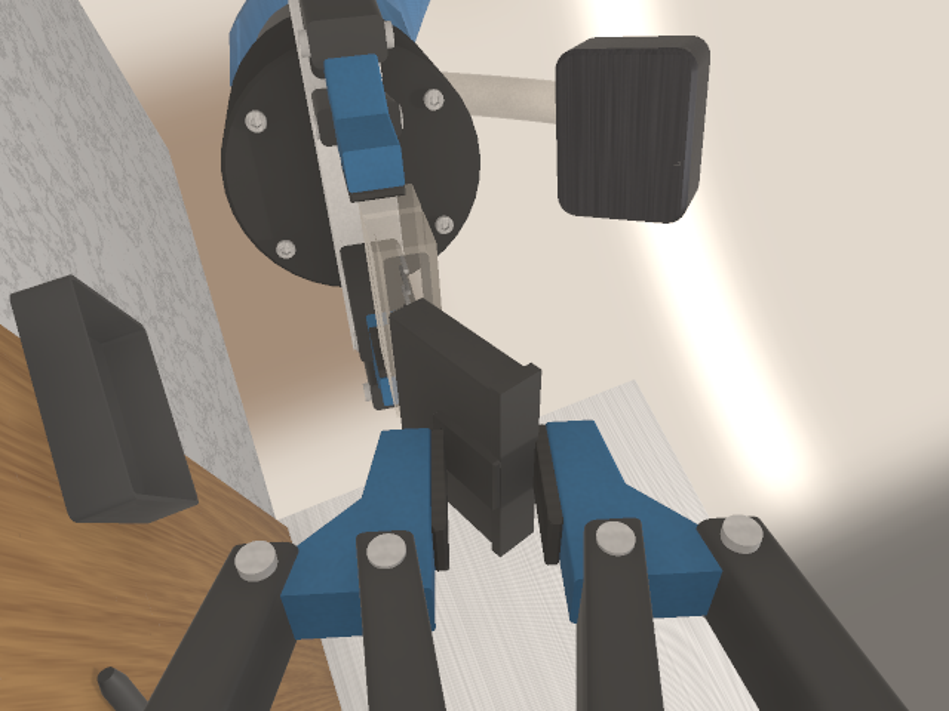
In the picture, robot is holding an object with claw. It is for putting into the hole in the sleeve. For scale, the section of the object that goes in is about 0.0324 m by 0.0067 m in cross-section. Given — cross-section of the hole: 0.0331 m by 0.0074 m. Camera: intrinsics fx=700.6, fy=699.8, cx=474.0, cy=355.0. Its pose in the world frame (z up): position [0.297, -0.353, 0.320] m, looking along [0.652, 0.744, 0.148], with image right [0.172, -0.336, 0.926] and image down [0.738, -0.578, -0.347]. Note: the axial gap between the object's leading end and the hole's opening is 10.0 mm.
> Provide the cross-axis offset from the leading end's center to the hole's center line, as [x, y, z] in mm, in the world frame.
[-1.7, -0.2, 2.5]
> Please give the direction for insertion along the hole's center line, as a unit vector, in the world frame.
[0.00, 1.00, 0.10]
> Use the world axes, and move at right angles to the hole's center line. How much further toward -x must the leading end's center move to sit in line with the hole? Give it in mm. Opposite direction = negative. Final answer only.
1.7
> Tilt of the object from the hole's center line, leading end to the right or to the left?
left
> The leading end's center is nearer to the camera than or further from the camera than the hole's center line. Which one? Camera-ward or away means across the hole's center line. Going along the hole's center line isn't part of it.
further
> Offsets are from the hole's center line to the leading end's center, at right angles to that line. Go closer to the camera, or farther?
Closer.
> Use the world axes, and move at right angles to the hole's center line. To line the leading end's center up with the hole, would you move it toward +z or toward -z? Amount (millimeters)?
+z, 2.5 mm
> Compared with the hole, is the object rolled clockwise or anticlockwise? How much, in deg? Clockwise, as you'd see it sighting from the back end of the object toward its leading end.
clockwise, 1 degree
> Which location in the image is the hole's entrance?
[415, 337]
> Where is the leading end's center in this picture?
[413, 386]
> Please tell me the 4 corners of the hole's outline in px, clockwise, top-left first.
[382, 258], [428, 251], [442, 403], [403, 411]
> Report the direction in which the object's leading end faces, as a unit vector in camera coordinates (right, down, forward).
[-0.65, -0.46, 0.60]
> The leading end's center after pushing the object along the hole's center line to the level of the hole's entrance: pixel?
[403, 349]
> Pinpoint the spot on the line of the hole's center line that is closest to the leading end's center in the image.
[426, 374]
